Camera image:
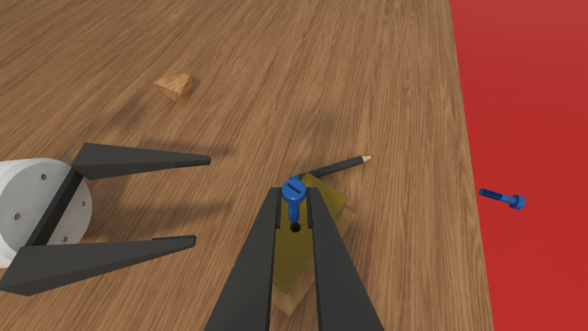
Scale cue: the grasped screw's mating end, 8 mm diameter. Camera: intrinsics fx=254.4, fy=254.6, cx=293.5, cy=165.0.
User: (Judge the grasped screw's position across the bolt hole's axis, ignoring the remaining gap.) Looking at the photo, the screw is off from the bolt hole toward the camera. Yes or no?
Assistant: No
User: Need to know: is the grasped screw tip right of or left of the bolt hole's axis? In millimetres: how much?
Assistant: 1.0 mm left
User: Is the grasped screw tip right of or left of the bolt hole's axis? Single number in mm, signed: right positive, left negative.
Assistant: -1.0
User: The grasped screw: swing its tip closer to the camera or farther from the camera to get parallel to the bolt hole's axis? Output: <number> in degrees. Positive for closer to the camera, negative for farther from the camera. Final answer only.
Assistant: -6
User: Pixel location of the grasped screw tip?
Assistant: (294, 218)
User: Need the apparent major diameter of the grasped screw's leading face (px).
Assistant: 10
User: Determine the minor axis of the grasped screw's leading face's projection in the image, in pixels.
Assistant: 9
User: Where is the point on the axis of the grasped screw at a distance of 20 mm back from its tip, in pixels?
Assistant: (294, 204)
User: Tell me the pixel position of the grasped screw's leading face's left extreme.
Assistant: (288, 218)
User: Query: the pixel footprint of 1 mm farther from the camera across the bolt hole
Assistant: 1.2
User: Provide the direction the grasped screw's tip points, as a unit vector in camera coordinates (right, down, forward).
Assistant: [0.00, 0.63, 0.77]
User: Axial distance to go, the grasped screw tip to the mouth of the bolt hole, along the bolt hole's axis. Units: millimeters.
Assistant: 13.7 mm
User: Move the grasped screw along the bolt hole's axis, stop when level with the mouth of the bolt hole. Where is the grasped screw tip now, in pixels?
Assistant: (294, 224)
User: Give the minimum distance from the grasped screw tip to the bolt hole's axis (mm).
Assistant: 2.0
